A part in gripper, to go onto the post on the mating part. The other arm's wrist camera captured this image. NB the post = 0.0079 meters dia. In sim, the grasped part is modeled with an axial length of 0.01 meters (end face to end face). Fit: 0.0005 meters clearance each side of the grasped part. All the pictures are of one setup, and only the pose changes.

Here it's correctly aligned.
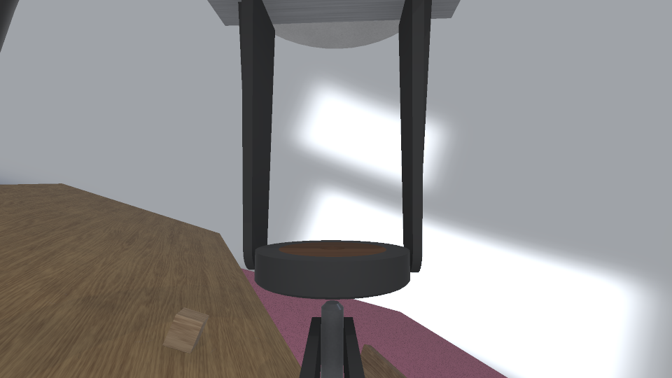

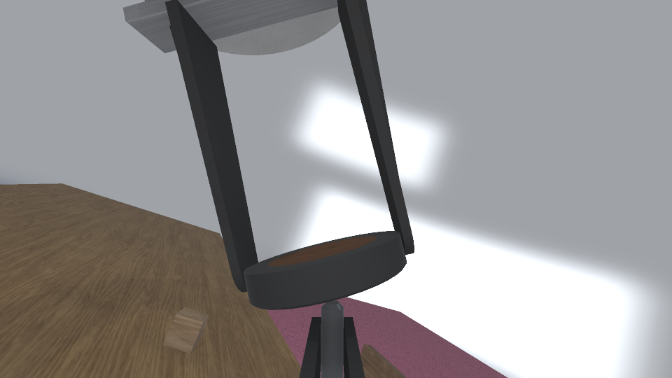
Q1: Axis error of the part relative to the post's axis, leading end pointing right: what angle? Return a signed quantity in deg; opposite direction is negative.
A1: 14
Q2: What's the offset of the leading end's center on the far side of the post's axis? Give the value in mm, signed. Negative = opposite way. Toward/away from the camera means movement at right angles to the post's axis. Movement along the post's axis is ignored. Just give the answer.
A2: -3
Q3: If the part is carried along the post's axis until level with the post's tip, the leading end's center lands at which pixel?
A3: (329, 305)
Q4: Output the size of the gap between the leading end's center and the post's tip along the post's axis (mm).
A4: 9 mm

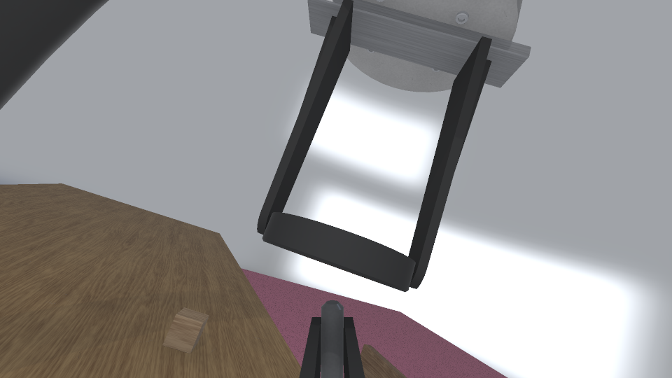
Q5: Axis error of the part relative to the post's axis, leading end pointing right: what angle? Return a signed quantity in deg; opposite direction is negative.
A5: -19
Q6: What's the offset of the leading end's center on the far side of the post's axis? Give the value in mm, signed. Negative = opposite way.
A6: 0
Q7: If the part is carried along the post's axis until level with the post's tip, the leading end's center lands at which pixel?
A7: (332, 302)
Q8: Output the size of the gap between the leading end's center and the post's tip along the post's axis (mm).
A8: 12 mm

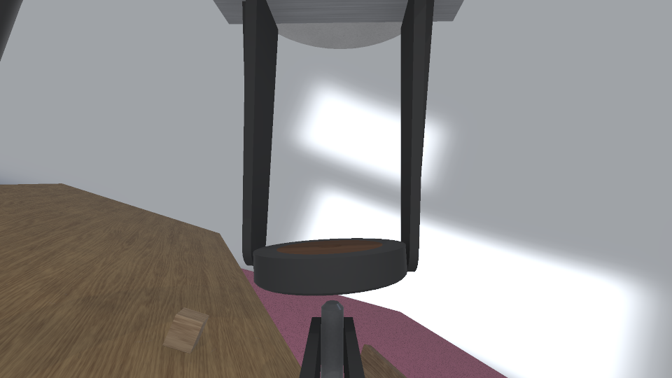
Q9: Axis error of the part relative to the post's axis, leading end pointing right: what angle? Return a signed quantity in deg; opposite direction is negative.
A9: 3
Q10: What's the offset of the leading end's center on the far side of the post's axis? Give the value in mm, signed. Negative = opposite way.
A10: 1
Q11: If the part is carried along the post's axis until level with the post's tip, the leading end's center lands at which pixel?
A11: (330, 301)
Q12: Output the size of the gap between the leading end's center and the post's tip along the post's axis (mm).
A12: 9 mm
